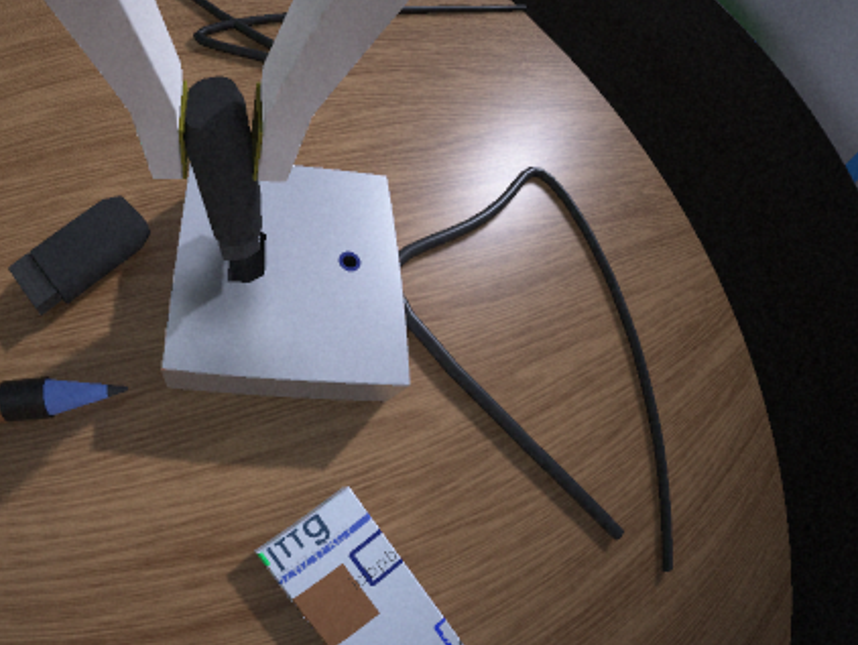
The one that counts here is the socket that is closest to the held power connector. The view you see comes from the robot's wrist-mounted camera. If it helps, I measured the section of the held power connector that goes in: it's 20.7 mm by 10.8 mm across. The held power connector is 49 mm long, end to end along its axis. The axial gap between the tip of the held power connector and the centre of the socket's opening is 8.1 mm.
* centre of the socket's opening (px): (247, 252)
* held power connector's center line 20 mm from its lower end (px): (231, 186)
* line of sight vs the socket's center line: 31°
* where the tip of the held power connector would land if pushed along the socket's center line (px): (240, 245)

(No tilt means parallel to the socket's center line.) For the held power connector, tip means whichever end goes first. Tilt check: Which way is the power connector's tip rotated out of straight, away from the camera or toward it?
The tip is rotated 2° toward the camera.

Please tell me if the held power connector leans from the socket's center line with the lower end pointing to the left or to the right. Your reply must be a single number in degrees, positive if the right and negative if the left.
11

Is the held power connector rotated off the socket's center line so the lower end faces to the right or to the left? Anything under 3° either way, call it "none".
right

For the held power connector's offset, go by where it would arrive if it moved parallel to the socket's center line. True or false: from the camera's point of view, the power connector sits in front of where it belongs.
False

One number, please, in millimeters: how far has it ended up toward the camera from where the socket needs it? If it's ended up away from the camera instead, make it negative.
-2.4 mm
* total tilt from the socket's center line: 12°
